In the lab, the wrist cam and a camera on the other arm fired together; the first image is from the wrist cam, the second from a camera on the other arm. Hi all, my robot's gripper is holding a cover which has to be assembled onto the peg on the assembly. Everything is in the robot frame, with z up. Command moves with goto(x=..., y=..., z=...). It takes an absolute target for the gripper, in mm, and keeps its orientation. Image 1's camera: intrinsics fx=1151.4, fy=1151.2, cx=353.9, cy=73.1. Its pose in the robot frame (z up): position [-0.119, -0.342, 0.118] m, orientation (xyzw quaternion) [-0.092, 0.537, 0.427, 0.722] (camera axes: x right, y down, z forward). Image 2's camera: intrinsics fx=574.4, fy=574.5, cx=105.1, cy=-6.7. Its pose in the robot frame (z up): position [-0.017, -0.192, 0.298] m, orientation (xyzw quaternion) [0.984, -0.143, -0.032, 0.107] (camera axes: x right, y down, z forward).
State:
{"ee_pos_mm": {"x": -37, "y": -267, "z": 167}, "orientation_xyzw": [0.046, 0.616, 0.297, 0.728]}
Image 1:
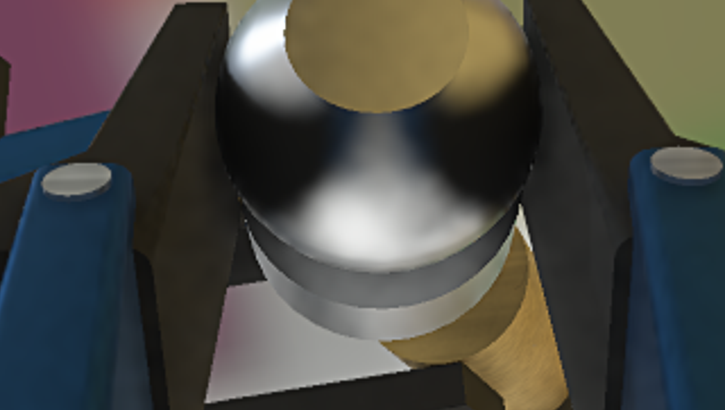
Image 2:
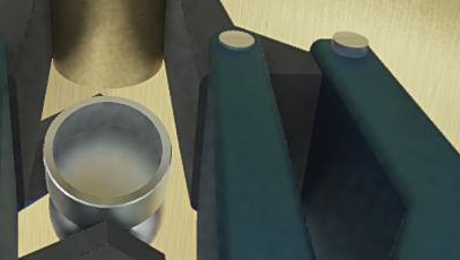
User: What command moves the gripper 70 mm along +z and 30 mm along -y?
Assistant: goto(x=-37, y=-297, z=237)
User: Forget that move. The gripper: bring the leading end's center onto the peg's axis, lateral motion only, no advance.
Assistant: goto(x=-37, y=-267, z=167)
